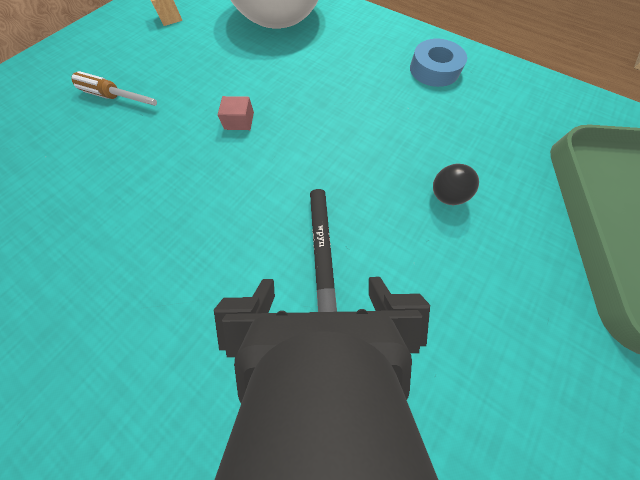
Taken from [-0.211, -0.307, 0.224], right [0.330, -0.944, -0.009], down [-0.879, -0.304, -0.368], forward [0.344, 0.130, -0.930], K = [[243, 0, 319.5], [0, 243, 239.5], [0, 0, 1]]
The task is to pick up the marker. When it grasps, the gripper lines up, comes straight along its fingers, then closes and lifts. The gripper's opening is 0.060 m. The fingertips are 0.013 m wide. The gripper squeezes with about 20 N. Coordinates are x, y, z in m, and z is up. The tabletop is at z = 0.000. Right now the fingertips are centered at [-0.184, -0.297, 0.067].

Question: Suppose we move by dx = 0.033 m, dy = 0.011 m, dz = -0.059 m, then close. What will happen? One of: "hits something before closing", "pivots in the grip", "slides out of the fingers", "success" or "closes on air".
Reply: success

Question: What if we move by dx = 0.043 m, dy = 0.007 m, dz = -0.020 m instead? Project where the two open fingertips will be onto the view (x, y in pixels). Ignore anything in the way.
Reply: [293, 238] and [369, 236]

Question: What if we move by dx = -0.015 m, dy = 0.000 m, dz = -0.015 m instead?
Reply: [269, 313] and [358, 311]

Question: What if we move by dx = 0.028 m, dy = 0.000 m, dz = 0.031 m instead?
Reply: [284, 229] and [390, 227]

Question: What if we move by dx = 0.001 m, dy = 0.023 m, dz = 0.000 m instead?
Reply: [242, 274] and [334, 273]
